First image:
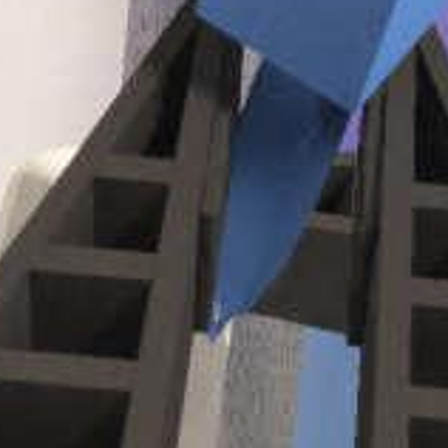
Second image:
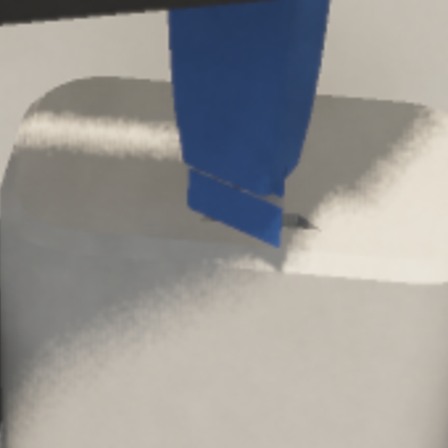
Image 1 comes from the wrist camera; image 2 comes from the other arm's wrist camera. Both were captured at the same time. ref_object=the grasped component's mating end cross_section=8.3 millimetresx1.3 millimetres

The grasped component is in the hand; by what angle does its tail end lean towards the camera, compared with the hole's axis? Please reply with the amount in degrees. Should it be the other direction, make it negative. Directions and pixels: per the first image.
+1
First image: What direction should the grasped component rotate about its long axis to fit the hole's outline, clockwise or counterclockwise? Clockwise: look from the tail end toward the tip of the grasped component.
Counterclockwise
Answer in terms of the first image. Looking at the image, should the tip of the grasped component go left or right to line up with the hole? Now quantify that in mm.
4.3 mm left
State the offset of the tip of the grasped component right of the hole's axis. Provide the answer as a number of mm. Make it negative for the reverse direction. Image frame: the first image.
+4.3
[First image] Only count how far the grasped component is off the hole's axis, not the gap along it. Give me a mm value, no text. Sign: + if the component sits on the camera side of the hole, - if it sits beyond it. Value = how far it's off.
1.7
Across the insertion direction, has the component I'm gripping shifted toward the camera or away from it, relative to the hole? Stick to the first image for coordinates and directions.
It has shifted toward the camera.
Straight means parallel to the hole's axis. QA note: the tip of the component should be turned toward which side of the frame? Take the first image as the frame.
Right
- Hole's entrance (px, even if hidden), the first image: (184, 307)
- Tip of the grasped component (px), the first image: (227, 313)
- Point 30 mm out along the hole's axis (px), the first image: (215, 107)
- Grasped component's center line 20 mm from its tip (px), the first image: (270, 190)
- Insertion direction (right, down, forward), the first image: [-0.16, 0.77, 0.62]
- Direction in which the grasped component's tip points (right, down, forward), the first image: [-0.25, 0.74, 0.63]
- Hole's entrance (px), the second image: (261, 217)
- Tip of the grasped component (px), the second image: (237, 223)
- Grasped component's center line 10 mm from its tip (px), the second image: (242, 122)
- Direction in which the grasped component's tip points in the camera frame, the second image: [-0.05, 0.82, 0.58]
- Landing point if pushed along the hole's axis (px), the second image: (235, 249)
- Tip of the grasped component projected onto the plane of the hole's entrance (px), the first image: (225, 328)
